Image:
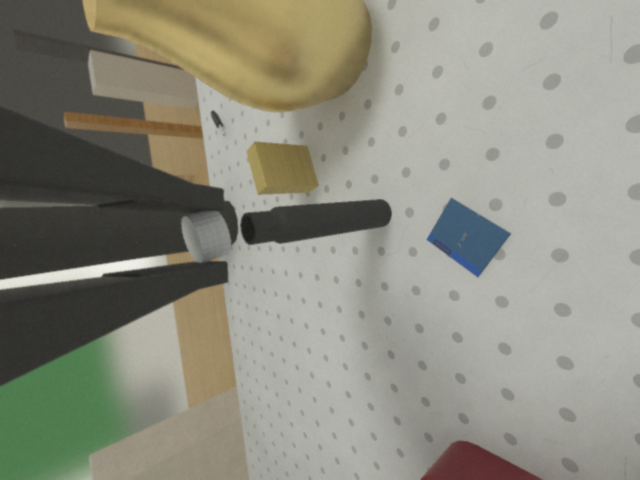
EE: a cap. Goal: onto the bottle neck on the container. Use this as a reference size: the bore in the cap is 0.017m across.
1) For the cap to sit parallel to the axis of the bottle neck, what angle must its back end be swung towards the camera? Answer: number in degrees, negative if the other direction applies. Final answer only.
+1.1
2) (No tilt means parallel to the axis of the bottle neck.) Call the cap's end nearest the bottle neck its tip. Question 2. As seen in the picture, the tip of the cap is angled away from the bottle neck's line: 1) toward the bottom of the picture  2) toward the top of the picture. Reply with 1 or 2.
2
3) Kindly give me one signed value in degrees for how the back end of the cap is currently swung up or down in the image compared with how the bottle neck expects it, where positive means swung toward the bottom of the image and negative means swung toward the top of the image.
+9.0°
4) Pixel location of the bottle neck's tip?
(247, 228)
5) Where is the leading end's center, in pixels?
(219, 232)
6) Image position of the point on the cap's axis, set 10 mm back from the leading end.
(198, 238)
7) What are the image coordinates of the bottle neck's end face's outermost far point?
(240, 229)
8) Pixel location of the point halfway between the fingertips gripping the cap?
(209, 236)
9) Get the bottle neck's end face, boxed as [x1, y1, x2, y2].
[239, 212, 255, 245]
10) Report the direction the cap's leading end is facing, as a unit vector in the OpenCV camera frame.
[0.74, -0.29, 0.60]
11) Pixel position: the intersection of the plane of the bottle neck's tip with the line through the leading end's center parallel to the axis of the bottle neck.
(245, 229)
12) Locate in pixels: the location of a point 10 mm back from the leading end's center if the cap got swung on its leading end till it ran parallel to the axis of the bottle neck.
(197, 235)
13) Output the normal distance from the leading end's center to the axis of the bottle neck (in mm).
2 mm
